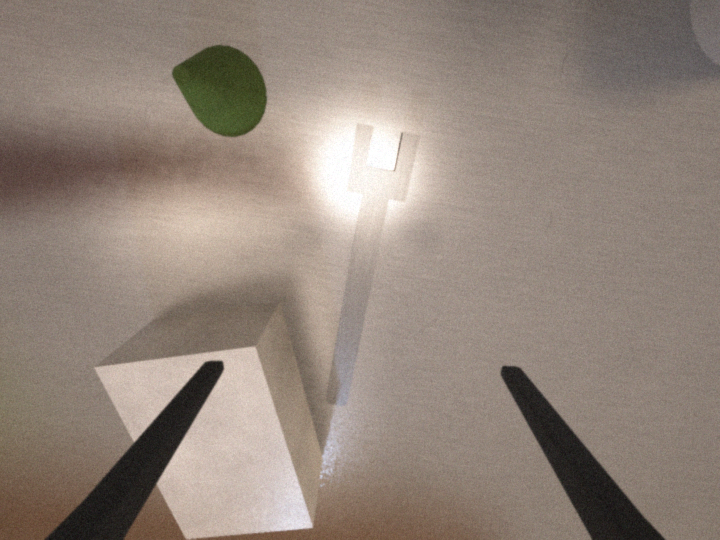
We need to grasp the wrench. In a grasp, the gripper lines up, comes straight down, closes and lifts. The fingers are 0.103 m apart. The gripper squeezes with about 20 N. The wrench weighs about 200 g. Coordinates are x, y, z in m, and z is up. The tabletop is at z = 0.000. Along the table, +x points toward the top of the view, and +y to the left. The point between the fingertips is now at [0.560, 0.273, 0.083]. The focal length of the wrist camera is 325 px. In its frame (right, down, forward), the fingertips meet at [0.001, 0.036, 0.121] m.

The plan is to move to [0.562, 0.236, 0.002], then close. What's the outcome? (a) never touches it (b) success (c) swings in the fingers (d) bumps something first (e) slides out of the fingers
b

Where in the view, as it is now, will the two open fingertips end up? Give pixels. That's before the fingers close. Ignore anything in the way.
[338, 278] and [510, 281]

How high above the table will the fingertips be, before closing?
0.002 m

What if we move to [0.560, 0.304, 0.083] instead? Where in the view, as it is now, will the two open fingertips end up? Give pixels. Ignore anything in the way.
[140, 364] and [416, 369]

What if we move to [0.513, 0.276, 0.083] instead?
[232, 456] and [476, 462]

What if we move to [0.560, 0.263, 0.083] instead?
[250, 365] and [528, 370]

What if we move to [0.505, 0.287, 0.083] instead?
[211, 471] and [449, 476]

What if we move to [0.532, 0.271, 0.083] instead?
[237, 422] and [494, 427]

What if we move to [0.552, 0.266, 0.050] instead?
[268, 336] and [485, 340]

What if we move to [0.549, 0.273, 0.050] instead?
[255, 341] and [470, 345]

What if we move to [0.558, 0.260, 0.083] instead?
[258, 369] and [535, 374]
